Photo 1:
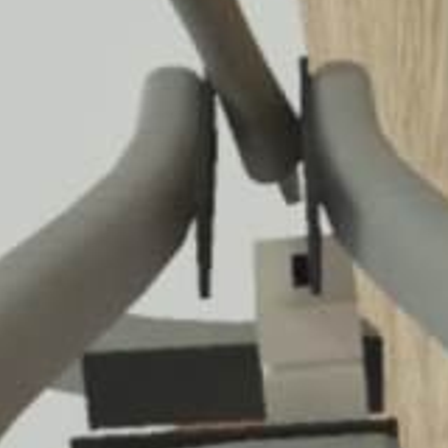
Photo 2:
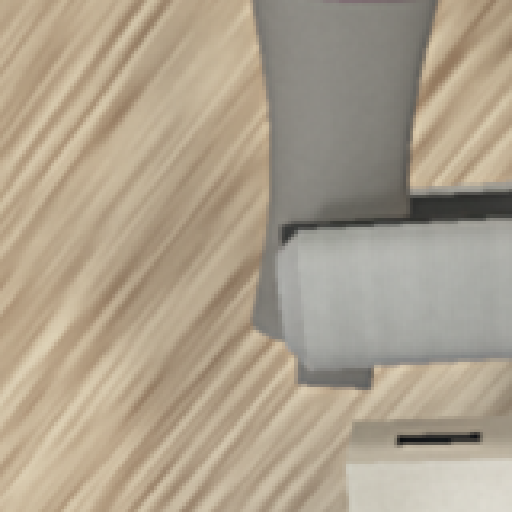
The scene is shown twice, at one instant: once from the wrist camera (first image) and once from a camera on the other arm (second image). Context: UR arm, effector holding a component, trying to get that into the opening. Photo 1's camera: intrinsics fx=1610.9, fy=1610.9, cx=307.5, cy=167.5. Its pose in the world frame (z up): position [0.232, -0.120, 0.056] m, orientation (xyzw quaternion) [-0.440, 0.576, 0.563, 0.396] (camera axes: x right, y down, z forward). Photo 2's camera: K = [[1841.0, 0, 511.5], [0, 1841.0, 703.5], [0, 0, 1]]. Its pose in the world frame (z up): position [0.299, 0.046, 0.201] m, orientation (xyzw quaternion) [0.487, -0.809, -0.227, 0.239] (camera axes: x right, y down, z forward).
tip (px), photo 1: [293, 189]
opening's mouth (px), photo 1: [303, 269]
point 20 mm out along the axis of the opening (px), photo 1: [287, 111]
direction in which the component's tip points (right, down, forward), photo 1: [0.36, 0.78, 0.51]
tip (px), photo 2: [335, 382]
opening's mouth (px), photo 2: [438, 439]
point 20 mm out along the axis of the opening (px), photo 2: [427, 223]
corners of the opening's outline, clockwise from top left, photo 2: [396, 435], [480, 432], [481, 442], [395, 445]
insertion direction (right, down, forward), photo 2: [0.03, 0.88, 0.47]
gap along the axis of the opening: 6 mm
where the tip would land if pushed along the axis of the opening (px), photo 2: [339, 443]
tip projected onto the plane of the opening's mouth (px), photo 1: [298, 232]

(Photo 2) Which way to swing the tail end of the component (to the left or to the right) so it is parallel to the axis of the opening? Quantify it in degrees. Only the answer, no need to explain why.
left, 5°

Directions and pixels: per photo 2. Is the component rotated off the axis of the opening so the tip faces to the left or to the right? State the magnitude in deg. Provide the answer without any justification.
left, 5°

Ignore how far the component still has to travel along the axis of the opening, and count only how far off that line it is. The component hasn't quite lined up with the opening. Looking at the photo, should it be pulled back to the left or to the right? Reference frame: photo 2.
It should be pulled back to the right.

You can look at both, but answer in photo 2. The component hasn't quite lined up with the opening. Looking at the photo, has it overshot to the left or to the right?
It has overshot to the left.

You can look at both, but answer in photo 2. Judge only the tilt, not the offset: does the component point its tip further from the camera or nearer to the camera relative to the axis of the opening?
further

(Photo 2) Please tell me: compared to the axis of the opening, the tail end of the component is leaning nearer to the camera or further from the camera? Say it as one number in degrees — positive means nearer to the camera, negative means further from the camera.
+17

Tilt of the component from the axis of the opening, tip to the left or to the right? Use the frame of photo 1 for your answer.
right

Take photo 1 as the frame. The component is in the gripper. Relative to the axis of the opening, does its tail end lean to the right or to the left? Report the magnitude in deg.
left, 16°
